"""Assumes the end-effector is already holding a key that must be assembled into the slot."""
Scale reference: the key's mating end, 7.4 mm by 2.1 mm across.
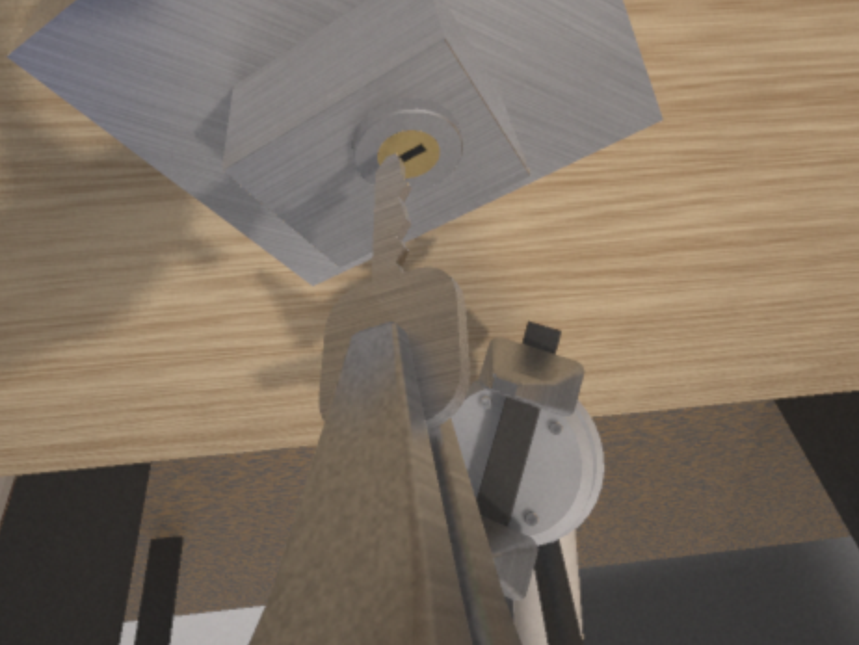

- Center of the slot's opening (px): (408, 155)
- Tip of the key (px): (393, 158)
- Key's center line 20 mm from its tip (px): (392, 238)
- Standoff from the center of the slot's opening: 3.6 mm
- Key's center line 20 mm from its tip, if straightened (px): (405, 231)
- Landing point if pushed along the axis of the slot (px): (392, 146)

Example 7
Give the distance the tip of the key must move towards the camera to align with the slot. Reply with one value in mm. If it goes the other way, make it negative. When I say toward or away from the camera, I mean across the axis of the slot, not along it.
-3.1

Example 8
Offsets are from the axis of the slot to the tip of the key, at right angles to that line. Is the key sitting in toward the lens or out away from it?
in

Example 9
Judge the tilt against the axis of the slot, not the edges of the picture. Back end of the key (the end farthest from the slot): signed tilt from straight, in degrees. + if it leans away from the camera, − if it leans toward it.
5°

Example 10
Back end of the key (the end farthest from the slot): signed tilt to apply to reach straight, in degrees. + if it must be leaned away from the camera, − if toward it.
-5°

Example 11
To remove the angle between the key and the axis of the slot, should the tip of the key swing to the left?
Yes

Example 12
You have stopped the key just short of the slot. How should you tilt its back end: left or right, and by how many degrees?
Right, 7°

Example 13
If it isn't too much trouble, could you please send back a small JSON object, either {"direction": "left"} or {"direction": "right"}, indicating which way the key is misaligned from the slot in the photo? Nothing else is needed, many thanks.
{"direction": "left"}

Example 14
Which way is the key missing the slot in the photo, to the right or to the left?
It's missing it to the left.
